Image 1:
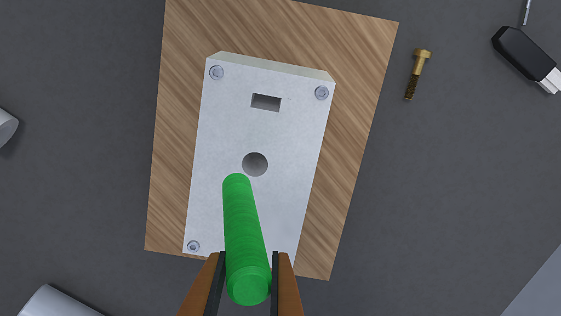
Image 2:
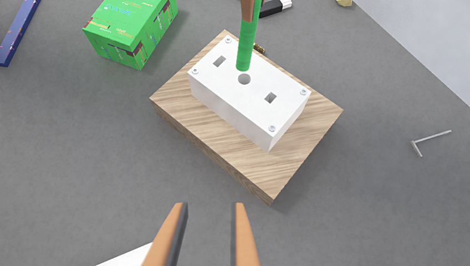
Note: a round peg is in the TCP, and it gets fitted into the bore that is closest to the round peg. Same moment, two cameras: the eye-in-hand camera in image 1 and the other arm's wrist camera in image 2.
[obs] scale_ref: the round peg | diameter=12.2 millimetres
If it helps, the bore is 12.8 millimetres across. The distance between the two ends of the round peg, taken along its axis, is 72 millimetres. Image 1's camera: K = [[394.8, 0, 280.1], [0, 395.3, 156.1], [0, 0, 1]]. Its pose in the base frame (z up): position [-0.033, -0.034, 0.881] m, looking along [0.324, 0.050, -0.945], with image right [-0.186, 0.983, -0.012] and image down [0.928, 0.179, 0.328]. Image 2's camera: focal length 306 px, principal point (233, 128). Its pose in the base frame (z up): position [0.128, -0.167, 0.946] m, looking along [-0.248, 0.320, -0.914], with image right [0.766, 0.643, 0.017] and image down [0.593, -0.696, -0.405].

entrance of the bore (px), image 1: (254, 164)
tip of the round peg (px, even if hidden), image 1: (236, 184)
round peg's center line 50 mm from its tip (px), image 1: (244, 245)
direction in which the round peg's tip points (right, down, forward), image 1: [-0.16, -0.31, 0.94]
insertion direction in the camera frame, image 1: [0.01, -0.33, 0.94]
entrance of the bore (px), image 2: (244, 78)
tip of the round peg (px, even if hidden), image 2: (242, 67)
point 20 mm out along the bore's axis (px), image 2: (245, 66)
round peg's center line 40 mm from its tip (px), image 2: (248, 30)
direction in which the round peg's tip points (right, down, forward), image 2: [-0.08, 0.54, 0.84]
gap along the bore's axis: 25.3 mm
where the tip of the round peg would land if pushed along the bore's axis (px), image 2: (241, 83)
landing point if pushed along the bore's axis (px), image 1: (242, 164)

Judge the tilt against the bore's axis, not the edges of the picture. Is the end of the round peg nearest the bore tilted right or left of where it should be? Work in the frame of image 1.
left

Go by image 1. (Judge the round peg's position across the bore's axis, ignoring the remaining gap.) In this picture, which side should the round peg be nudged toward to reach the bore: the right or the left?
It should be nudged toward the right.

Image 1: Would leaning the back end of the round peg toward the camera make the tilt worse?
Yes

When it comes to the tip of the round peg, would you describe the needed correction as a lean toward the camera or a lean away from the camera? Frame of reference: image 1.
Toward

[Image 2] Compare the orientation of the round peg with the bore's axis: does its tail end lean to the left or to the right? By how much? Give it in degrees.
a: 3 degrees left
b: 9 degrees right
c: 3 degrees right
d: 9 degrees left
c
